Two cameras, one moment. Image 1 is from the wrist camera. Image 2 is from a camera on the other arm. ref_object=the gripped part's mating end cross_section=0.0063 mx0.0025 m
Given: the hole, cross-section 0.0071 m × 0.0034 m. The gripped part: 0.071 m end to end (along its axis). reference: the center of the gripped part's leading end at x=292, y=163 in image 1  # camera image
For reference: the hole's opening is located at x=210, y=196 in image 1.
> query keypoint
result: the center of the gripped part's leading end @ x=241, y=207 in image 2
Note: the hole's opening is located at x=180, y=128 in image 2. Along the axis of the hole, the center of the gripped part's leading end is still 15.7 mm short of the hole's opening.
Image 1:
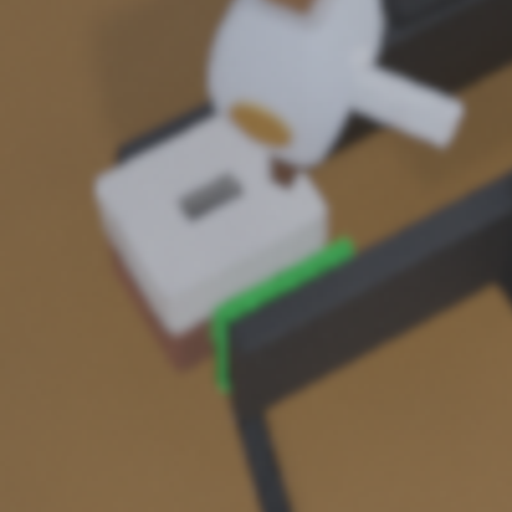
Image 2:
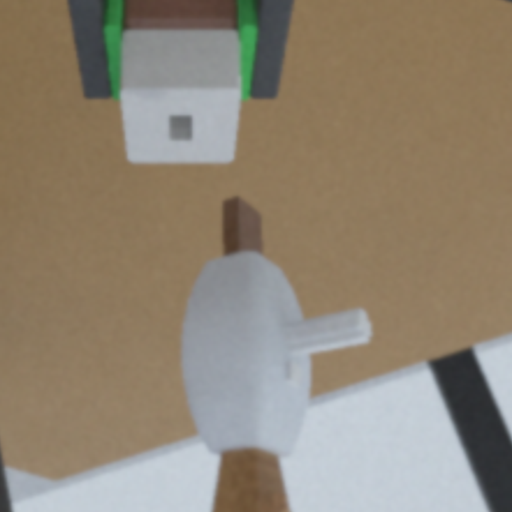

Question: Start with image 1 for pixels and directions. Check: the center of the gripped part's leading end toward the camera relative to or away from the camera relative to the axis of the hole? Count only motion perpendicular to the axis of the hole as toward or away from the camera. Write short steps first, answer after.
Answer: Image 1: tip at x=292, y=163, hole at x=210, y=196
Image 2: tip at x=241, y=207, hole at x=180, y=128
Let g be the gap along the axis, d the offset away from image 1's camera, and s the offset to the right in image 1
s ≈ 8.7 mm
In image 1 it looks 2.7 mm out along the axis: 0.45 g + 0.89 d - 0.04 s = 2.7
In image 2 it looks 10.4 mm out along the axis: 0.85 g - 0.25 d - 0.47 s = 10.4
Solving: g = 15.7 mm, d = -4.5 mm
Answer: toward
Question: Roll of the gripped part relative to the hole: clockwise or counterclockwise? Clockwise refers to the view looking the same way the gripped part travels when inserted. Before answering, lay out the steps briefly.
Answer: Across its tip, its midline runs from x=281, y=158 to x=303, y=167
Matched to the hole, that would run from x=286, y=153 to x=298, y=172
So it's rolled about 34° counterclockwise
Answer: counterclockwise
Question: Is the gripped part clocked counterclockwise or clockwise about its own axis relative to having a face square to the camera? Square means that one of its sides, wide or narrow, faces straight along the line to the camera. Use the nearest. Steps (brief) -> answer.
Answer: Across its tip, its midline runs from x=281, y=158 to x=303, y=167
Square to the camera, that would run from x=279, y=162 to x=304, y=163
So it's rolled about 24° clockwise
Answer: clockwise
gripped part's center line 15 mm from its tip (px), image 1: x=294, y=86
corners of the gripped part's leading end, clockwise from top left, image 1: x=294, y=133, x=317, y=143, x=290, y=192, x=267, y=183
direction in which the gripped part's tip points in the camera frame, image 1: [0.00, 0.43, 0.90]
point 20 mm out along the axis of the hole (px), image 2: x=180, y=253
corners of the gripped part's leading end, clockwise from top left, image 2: x=221, y=200, x=238, y=195, x=261, y=213, x=245, y=218
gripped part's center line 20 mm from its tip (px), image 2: x=246, y=350
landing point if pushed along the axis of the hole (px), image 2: x=238, y=107
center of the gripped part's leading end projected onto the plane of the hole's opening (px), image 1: x=292, y=231
